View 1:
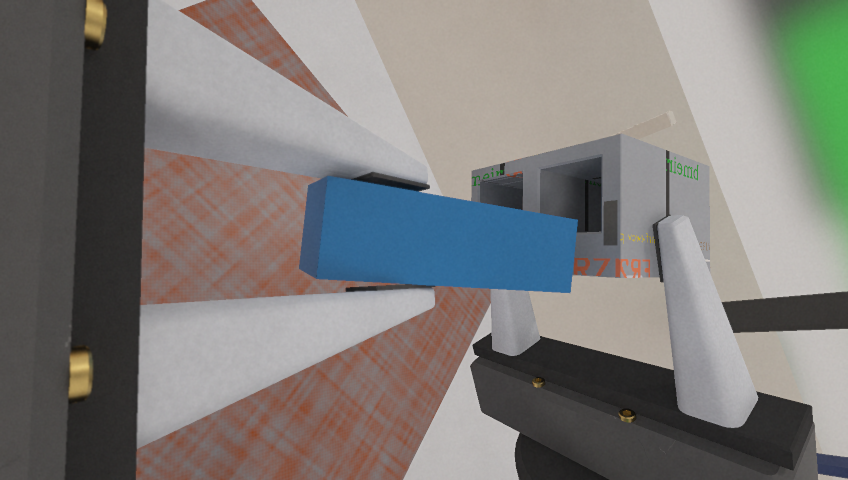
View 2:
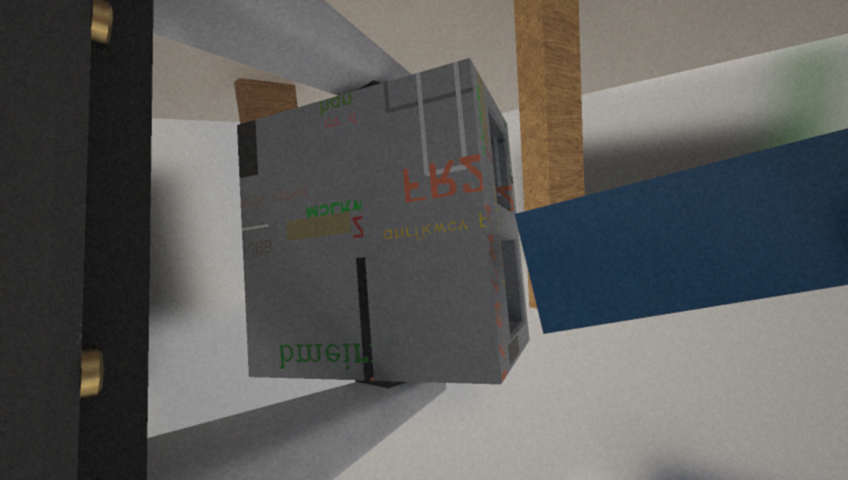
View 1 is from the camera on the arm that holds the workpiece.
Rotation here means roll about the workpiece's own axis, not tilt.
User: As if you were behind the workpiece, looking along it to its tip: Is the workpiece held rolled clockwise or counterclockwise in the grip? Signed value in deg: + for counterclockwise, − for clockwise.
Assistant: -9

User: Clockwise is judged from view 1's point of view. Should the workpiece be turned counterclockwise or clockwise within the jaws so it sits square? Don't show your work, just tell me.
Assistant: Counterclockwise
